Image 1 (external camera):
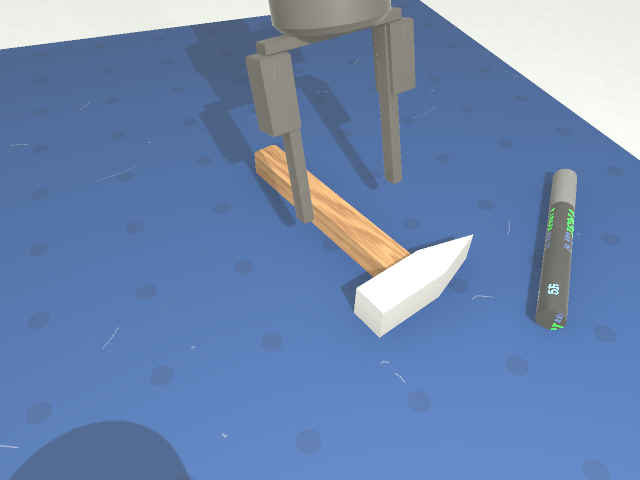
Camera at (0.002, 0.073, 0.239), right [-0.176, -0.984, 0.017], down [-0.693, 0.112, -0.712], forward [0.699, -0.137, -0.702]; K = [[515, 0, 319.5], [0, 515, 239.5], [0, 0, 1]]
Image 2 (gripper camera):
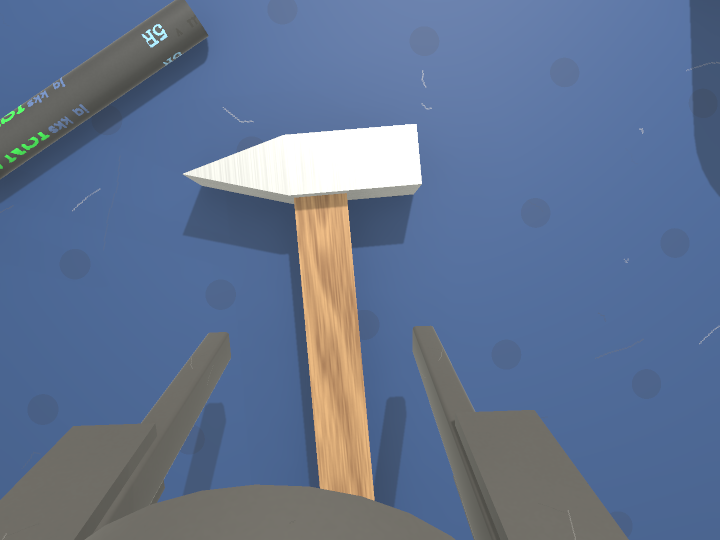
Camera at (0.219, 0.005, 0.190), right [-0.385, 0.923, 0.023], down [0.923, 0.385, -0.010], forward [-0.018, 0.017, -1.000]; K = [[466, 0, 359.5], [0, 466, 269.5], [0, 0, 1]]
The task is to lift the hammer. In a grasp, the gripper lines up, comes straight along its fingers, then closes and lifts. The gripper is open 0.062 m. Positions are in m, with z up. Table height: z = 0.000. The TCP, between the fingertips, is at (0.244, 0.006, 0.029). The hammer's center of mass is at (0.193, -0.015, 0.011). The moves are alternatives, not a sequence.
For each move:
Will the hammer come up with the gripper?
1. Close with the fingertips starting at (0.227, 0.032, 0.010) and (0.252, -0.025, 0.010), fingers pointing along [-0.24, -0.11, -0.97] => Yes.
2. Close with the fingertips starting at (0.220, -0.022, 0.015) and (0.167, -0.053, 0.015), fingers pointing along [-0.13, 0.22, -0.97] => Yes.
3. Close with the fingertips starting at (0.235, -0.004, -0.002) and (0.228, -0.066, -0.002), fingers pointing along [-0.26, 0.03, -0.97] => No.
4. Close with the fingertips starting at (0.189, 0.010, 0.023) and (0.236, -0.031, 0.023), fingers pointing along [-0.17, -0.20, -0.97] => No.
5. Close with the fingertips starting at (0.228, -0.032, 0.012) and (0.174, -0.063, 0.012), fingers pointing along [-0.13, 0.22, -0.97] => Yes.
